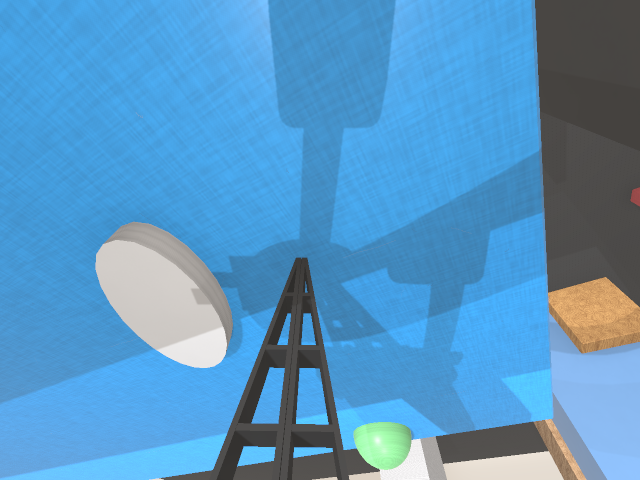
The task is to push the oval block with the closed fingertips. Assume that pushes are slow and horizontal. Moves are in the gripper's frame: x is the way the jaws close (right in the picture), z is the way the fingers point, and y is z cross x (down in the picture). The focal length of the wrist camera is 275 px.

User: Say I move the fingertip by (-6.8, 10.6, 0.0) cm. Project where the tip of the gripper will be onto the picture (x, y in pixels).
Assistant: (215, 370)

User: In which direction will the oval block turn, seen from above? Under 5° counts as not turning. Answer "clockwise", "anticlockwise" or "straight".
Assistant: straight

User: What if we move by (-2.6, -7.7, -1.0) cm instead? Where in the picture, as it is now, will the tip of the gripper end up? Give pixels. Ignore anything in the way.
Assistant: (201, 96)

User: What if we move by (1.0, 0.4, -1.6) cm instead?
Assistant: (321, 296)
